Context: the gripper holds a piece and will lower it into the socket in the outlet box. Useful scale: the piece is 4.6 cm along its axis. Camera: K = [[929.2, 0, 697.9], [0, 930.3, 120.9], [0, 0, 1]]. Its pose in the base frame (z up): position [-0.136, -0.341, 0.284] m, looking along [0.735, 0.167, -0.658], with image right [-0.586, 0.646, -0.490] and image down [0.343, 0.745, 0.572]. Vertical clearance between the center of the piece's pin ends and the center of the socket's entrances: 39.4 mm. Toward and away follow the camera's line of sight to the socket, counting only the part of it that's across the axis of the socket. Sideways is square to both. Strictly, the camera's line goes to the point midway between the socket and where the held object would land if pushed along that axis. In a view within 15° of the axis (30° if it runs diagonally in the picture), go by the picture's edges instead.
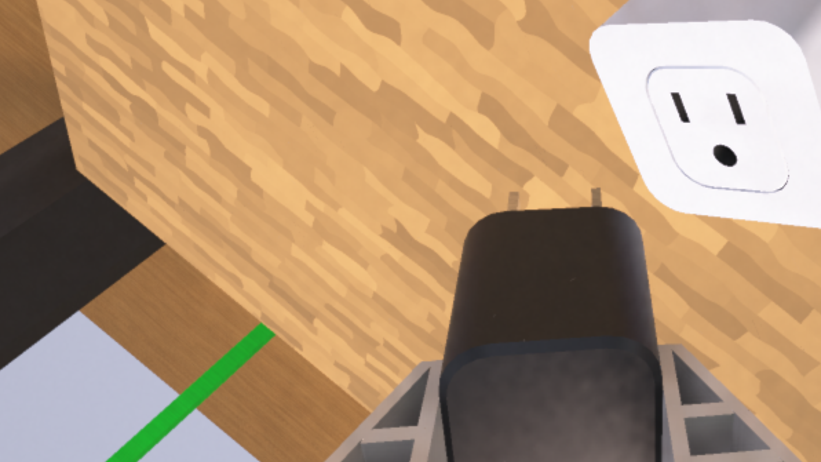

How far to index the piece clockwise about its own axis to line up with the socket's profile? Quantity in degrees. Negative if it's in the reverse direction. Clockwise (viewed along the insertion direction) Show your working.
Across its tip, its midline runs from (512, 236) to (601, 231)
Matched to the socket, that would run from (516, 248) to (599, 219)
So it's rolled about 19° clockwise
Final answer: -19
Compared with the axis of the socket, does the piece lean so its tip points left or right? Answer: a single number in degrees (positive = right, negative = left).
-22
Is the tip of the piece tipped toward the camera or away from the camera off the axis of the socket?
away
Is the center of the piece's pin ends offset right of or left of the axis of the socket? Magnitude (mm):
left, 9.2 mm
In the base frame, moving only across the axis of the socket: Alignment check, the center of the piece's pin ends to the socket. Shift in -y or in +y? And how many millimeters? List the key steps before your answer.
Move right ≈ 9.2 mm, along [-0.22, 0.98, 0.00]
Move away from the camera ≈ 0.5 mm, along [0.98, 0.22, 0.00]
y: 9.2 × 0.98 + 0.5 × 0.22 = 9.1 mm
Final answer: +y, 9.1 mm
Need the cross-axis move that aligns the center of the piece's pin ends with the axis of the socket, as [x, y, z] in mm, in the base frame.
[-1.4, 9.1, 0.0]
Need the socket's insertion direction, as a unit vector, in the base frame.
[0.00, 0.00, -1.00]
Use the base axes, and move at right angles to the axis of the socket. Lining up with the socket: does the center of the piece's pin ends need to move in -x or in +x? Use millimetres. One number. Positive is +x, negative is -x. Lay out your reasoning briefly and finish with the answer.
Move right ≈ 9.2 mm, along [-0.22, 0.98, 0.00]
Move away from the camera ≈ 0.5 mm, along [0.98, 0.22, 0.00]
x: 9.2 × -0.22 + 0.5 × 0.98 = -1.5 mm
Final answer: -1.5
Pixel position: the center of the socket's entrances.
(715, 130)
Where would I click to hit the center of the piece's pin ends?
(557, 233)
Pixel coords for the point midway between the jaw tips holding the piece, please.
(555, 389)
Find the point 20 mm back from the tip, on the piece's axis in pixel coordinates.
(556, 308)
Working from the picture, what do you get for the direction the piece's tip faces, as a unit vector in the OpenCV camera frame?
[-0.13, -0.42, 0.90]
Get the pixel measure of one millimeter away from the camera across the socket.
3.5
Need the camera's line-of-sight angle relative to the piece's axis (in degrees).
32°
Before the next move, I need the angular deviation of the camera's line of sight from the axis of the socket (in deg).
49°
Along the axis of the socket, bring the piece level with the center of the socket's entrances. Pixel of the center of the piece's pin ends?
(680, 97)
